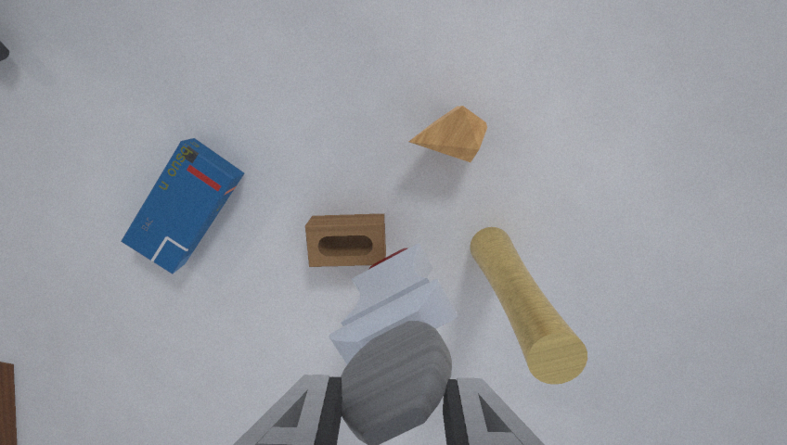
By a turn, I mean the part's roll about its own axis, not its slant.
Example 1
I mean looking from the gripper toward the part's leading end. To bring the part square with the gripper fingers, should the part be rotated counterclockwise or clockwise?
Clockwise
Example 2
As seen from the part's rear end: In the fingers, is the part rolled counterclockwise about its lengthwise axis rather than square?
Yes
